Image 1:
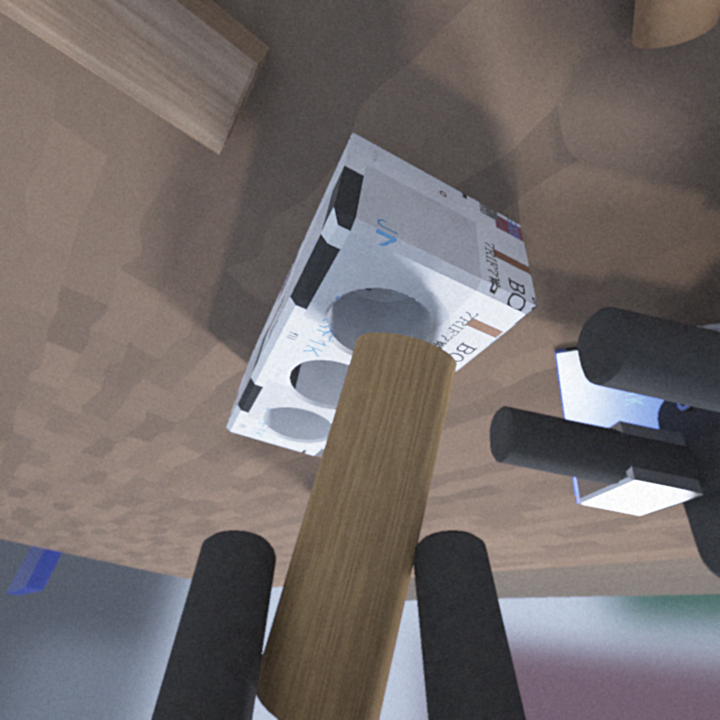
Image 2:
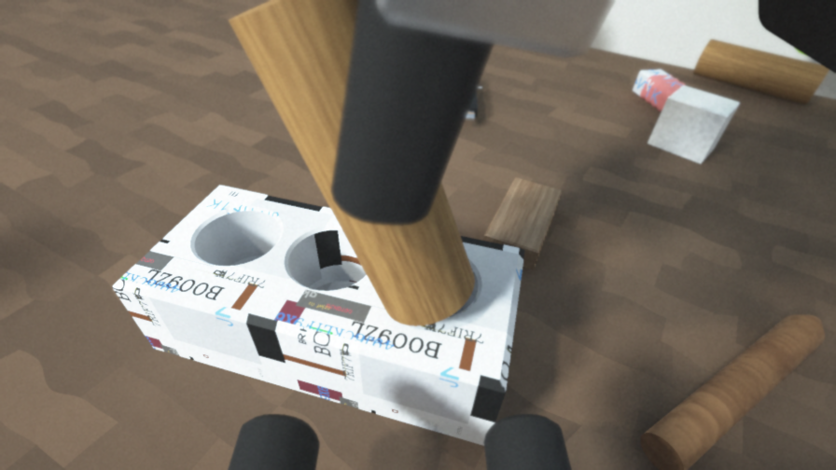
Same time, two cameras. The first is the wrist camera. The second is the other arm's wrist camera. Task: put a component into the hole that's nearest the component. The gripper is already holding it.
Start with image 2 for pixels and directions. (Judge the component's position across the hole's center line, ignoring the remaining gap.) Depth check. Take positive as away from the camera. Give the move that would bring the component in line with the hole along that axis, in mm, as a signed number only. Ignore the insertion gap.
+7.1

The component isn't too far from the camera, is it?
No, it isn't.

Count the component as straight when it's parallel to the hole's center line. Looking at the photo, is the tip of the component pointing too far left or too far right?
It's pointing too far right.

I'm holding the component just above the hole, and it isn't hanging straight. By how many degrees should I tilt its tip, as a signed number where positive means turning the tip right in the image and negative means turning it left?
-21°

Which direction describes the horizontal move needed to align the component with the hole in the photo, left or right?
Right

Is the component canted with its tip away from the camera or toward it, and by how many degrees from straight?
Tip toward the camera, 5°

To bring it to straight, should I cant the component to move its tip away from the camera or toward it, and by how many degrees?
Tip away from the camera, 5°
